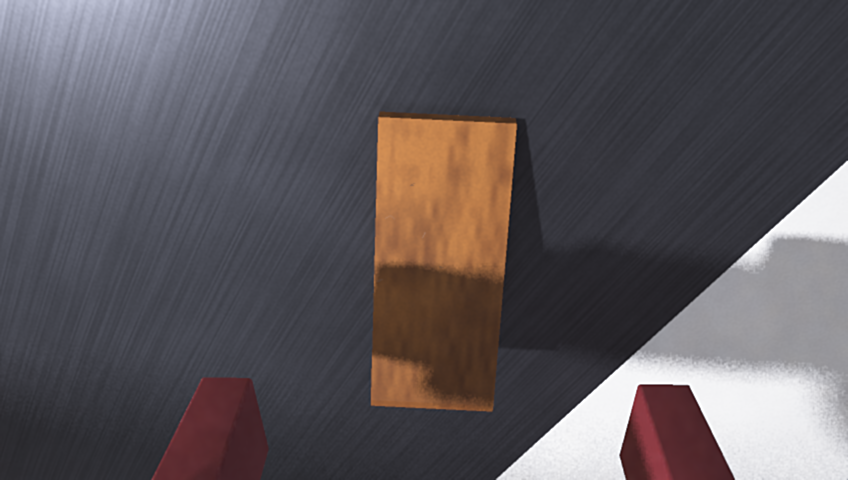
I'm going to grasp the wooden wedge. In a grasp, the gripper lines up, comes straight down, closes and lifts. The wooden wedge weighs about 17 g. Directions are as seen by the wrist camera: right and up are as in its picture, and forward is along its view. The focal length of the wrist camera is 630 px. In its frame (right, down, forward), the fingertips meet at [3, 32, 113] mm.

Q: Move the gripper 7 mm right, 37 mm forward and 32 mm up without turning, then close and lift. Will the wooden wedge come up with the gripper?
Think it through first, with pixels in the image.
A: Open fingertips: [328, 241] and [606, 243]
Their height above the table: 5 mm
Way in: clear.
The fingers overlap it by 13 mm from their tips.
Width at the pads: 30 mm
Once gripped, the pads press on it head-on.
Weight: about 17 g
Center of mass: [437, 287], 10 mm horizontally from the middle of where it's gripped
The pads can hold that.
Answer: Yes
